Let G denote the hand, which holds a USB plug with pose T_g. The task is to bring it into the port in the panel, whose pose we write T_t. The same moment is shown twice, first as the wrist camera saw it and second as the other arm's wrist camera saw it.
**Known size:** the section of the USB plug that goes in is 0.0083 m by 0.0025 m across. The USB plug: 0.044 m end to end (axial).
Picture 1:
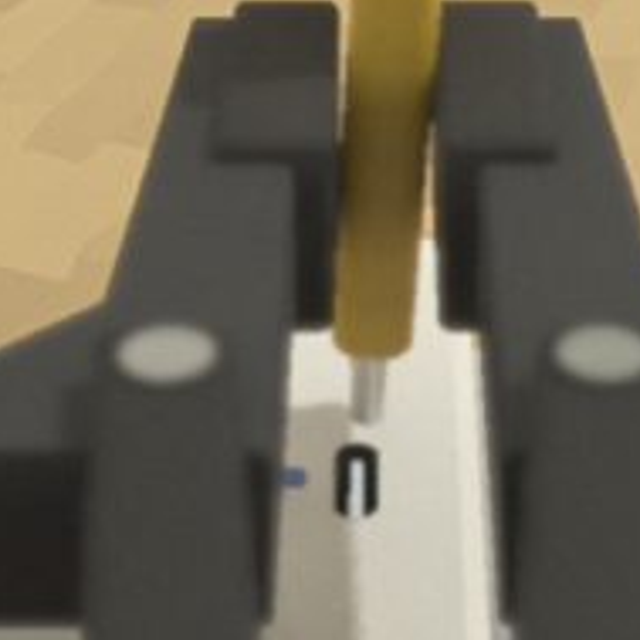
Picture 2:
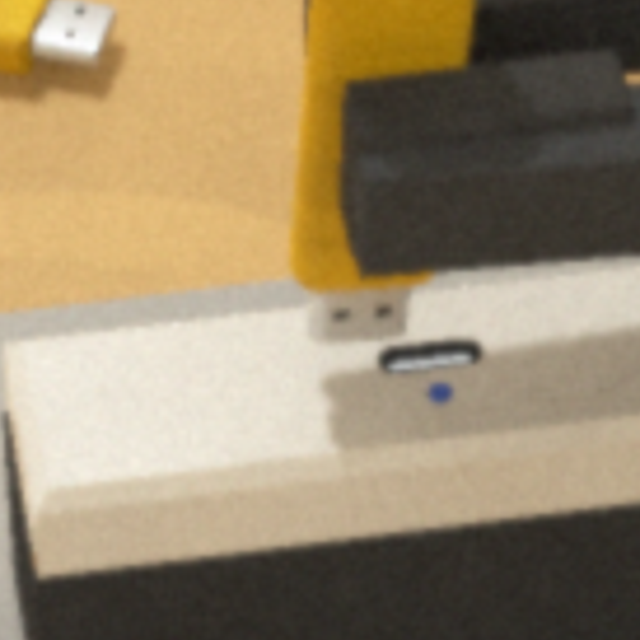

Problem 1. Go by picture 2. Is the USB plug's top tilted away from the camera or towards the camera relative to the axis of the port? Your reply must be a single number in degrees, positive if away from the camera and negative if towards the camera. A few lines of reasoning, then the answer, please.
Leading end at (356, 333)
30 mm back along its center line: (388, 35)
If it were straight, that would be at (368, 52)
The difference has a component of 19.6 px away from the camera
At about 9.07 px/mm, that's 19.6 / 9.07 = 2.2 mm
Its top leans asin(2.2 / 30) = 4° that way, so its leading end points towards the camera
Final answer: +4

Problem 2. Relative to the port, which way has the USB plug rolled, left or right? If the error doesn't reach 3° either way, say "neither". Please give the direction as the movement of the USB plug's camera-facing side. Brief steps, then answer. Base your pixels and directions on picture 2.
Across its leading end, its midline runs from (307, 337) to (405, 329)
Matched to the port, that would run from (307, 337) to (405, 329)
So it's rolled about 0°
Final answer: neither

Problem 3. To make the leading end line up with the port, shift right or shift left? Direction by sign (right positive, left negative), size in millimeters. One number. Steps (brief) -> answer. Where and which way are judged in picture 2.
Leading end at (356, 333), port at (430, 355)
Gap along the axis ≈ 3.0 mm
Pushed straight in, it lands at (355, 359)
Its miss has a component of 74.5 px left
Scale that way ≈ 12.0 px/mm
Offset = 74.5 / 12.0 = 6.2 mm
Final answer: +6.2

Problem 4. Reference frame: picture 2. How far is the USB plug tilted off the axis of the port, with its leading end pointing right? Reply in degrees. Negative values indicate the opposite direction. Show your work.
Leading end at (356, 333)
30 mm back along its center line: (388, 35)
If it were straight, that would be at (368, 52)
The difference has a component of 18.3 px right
At about 13.13 px/mm, that's 18.3 / 13.13 = 1.4 mm
Its top leans asin(1.4 / 30) = 3° that way, so its leading end points left
Final answer: -3

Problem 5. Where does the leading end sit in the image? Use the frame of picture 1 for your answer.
(366, 393)

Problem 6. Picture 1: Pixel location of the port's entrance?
(356, 479)

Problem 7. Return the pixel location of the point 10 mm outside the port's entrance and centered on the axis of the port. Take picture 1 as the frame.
(356, 356)

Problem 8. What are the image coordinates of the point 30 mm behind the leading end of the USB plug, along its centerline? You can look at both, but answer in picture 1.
(392, 19)

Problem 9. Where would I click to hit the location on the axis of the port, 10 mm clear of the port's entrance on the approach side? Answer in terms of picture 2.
(436, 268)

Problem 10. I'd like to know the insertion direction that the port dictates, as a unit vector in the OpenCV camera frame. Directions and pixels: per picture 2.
[0.02, 0.54, 0.84]

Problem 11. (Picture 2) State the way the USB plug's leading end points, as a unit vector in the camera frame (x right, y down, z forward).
[-0.03, 0.59, 0.80]

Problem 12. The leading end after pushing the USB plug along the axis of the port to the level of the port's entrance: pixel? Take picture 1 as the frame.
(366, 428)

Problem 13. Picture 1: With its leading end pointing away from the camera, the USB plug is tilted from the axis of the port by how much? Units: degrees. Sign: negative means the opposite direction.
+4

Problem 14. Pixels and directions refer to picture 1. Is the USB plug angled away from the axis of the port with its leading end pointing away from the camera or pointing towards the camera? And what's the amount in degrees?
away, 4°
